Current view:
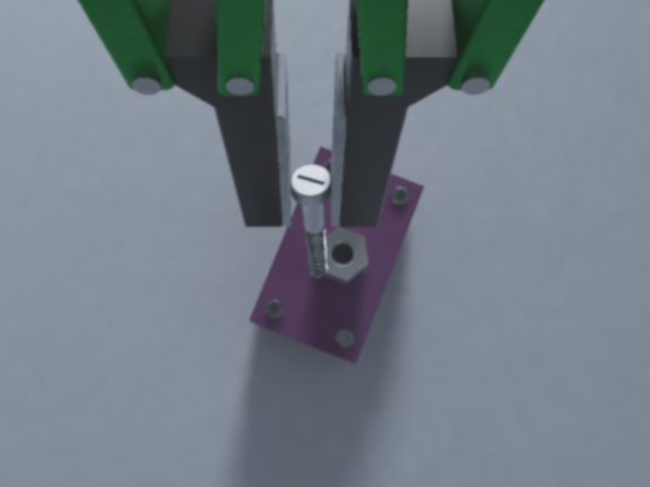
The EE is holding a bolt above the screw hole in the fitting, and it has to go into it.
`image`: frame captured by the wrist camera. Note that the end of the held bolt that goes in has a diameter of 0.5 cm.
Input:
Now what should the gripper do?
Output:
Swing the bolt's rear end 3° right and 26° toward the bottom of the picture, pivoting on its tip. Move the bolt 7 mm right and 5 mm toward the top of the picture. Then push it straight in.
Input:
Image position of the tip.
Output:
(317, 269)
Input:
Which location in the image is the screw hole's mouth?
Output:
(342, 253)
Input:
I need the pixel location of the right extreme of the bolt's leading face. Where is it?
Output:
(327, 269)
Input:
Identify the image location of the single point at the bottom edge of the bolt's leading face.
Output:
(317, 277)
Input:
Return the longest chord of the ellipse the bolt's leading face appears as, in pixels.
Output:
18
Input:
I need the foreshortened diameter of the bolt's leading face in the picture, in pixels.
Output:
15
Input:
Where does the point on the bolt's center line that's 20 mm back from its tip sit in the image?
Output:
(314, 225)
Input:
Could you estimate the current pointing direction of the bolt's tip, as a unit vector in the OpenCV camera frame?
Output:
[0.05, 0.58, 0.82]
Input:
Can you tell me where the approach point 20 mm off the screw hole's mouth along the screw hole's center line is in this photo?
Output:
(346, 242)
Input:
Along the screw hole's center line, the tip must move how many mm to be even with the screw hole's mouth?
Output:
Hard to tell from nearly end-on: probably 0 to 16 mm. A look from the side would help.
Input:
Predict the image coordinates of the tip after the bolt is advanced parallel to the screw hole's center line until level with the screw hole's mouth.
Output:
(317, 270)
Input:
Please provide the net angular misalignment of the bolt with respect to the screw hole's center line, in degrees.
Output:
26
